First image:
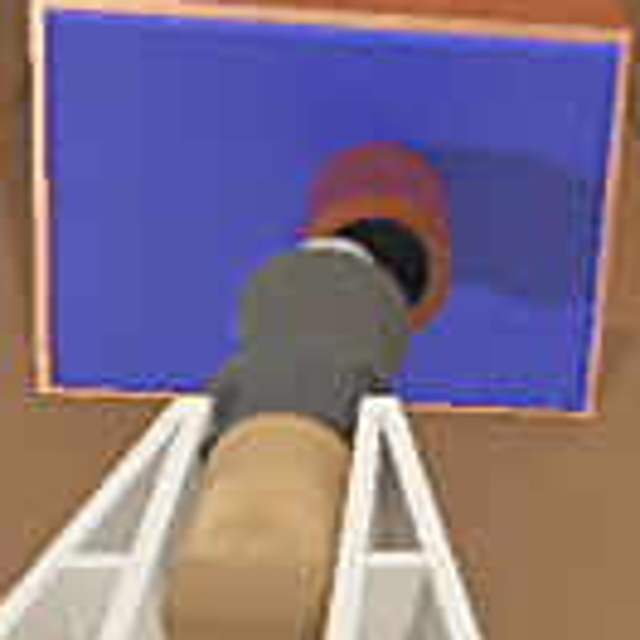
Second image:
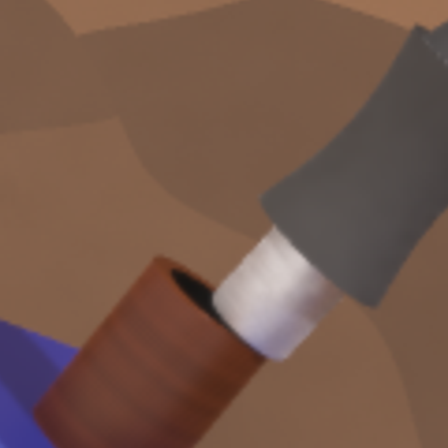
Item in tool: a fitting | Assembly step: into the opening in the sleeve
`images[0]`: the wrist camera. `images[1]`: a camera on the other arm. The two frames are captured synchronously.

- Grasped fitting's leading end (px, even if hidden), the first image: (332,284)
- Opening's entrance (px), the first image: (373,270)
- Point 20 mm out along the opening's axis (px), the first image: (372,345)
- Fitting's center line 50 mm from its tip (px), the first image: (274,515)
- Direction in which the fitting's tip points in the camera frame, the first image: [-0.02, -0.36, 0.93]
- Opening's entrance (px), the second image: (213,305)
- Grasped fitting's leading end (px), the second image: (247,328)
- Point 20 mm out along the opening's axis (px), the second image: (340,151)
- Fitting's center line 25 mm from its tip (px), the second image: (417,144)
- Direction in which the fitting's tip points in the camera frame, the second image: [-0.65, 0.72, 0.25]
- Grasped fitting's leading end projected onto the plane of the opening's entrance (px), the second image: (243,332)
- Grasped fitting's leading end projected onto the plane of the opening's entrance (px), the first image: (332,282)
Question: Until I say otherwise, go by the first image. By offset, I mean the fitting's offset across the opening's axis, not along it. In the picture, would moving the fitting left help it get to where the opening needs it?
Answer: No
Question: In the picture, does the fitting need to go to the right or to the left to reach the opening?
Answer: It needs to go to the right.
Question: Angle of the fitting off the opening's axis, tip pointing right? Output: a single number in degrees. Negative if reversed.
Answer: +3
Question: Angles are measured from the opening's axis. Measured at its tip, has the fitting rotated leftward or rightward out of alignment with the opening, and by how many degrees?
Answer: Rightward, 3°
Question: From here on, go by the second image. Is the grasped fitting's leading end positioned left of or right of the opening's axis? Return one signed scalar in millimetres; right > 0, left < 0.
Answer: +4.1
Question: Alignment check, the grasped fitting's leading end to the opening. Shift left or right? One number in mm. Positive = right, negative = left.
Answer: -4.1
